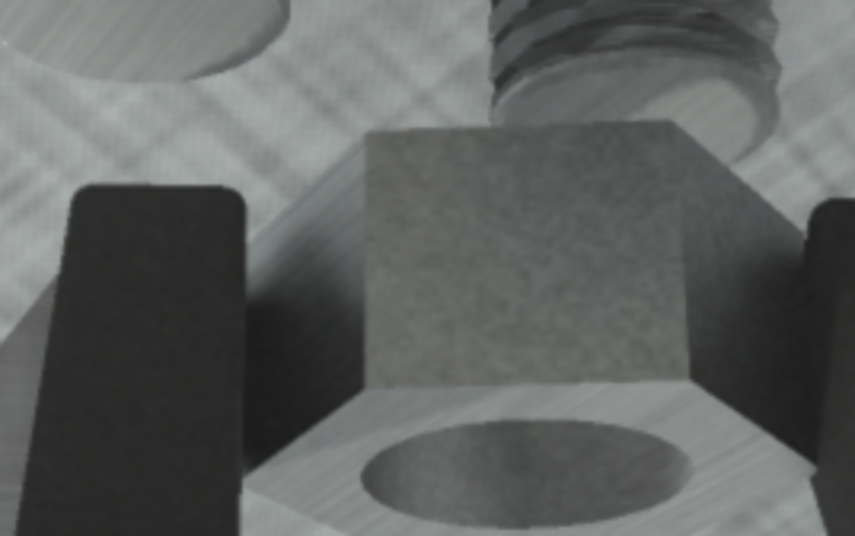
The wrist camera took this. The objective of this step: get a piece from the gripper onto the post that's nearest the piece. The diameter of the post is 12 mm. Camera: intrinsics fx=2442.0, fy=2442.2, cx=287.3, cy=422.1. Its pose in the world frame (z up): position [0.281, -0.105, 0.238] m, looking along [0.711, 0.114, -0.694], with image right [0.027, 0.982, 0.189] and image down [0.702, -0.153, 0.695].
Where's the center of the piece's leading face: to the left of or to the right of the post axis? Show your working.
Leading end at (518, 234), post at (635, 130)
Gap along the axis ≈ 4.7 mm
Pushed straight on, it lands at (516, 127)
Its miss has a component of 118.7 px to the left
Scale that way ≈ 25.03 px/mm
Offset = 118.7 / 25.03 = 4.7 mm
=> left
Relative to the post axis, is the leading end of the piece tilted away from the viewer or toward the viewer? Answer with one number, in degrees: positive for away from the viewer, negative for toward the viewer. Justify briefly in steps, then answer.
If it were straight, the piece would be seen about 66° from end-on
It's seen about 65° from end-on
Its tail end leans 66 - 65 = 1° toward the viewer, so its leading end points away from the viewer
=> 1
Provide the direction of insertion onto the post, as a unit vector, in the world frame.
[-0.43, 0.19, -0.88]
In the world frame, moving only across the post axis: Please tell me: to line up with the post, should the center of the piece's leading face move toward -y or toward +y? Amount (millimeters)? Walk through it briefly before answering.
Move to the right ≈ 4.7 mm, along [-0.08, 0.96, 0.25]
Move away from the viewer ≈ 0.8 mm, along [0.90, 0.18, -0.40]
y: 4.7 × 0.96 + 0.8 × 0.18 = 4.7 mm
=> 4.7 mm +y
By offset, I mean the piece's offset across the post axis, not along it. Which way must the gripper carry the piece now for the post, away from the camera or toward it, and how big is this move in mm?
Away from the camera, 0.8 mm.
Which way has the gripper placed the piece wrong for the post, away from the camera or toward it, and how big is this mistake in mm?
Toward the camera, 0.8 mm.
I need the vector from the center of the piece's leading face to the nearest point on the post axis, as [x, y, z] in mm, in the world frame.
[0.4, 4.7, 0.9]
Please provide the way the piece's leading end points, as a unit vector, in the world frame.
[-0.41, 0.19, -0.89]
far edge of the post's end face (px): (634, 190)
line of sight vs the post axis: 64°
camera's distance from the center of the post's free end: 10.0 cm
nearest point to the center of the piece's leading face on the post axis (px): (639, 237)
